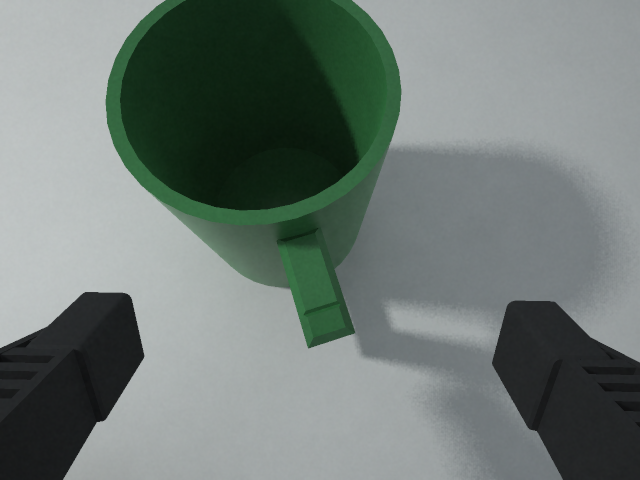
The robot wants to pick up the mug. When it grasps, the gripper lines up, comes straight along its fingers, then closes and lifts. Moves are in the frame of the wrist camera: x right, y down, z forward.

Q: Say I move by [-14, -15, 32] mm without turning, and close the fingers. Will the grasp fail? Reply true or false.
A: false
